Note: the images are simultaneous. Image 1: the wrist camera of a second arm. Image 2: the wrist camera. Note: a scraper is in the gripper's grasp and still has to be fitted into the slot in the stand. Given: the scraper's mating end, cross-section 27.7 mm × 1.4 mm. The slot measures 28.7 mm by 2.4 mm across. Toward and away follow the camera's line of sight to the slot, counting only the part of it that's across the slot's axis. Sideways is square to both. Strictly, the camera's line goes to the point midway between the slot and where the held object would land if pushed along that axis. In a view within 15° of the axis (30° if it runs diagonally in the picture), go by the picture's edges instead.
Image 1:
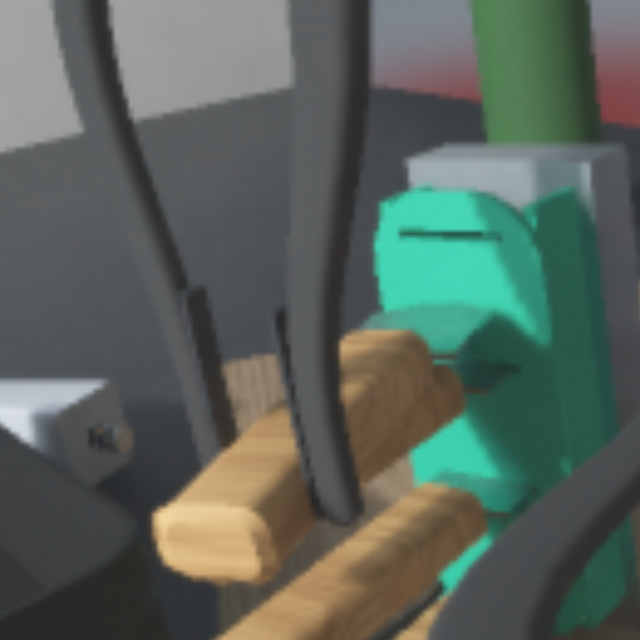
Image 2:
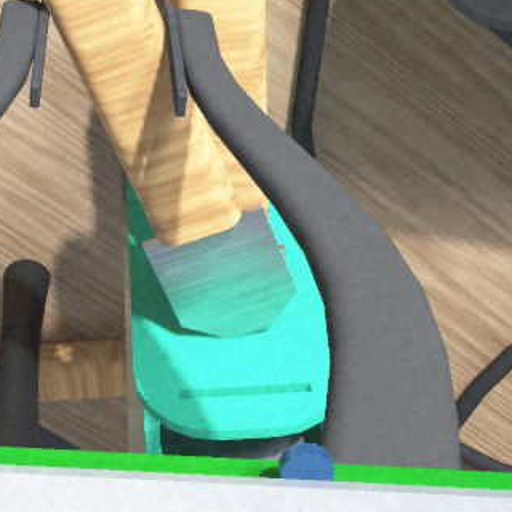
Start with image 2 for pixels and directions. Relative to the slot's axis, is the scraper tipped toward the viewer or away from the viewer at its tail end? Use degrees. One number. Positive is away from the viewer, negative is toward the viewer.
-2
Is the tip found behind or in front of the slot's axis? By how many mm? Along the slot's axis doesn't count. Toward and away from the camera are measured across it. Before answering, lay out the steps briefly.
Image 2: tip at (249, 331), slot at (245, 390)
Image 1: tip at (442, 303), slot at (448, 236)
Let g be the gap along the axis, d the offset away from image 2's camera, and s the offset to the right in image 2
s ≈ 1.4 mm
In image 2 it looks 12.6 mm out along the axis: 0.68 g + 0.73 d = 12.6
In image 1 it looks 13.1 mm across the axis (down is positive): 0.88 d - 0.48 s = 13.1
Solving: g = 1.7 mm, d = 15.6 mm
=> 15.6 mm behind
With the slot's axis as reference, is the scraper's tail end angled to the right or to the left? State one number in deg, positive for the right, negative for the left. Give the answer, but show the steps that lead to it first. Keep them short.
Tip at (249, 331)
50 mm back along its center line: (174, 165)
If it were straight, that would be at (245, 150)
The difference has a component of 71.2 px to the left
At about 4.76 px/mm, that's 71.2 / 4.76 = 15.0 mm
Its tail end leans asin(15.0 / 50) = 17° that way, so its tip points to the right
=> -17
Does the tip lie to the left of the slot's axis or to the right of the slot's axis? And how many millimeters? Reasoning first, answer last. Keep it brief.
Tip at (249, 331), slot at (245, 390)
Gap along the axis ≈ 1.6 mm
Pushed straight in, it lands at (250, 337)
Its miss has a component of 6.5 px to the right
Scale that way ≈ 4.5 px/mm
Offset = 6.5 / 4.5 = 1.4 mm
=> 1.4 mm right
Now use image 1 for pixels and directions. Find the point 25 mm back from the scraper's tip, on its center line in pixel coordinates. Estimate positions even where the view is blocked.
(404, 343)
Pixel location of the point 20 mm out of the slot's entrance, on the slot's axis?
(393, 263)
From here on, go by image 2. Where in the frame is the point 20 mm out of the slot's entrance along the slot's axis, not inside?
(242, 320)
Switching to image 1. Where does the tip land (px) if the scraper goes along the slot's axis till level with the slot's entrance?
(446, 301)
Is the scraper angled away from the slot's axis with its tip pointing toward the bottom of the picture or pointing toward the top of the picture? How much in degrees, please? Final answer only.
7° up
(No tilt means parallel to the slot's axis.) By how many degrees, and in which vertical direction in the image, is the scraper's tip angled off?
7° up
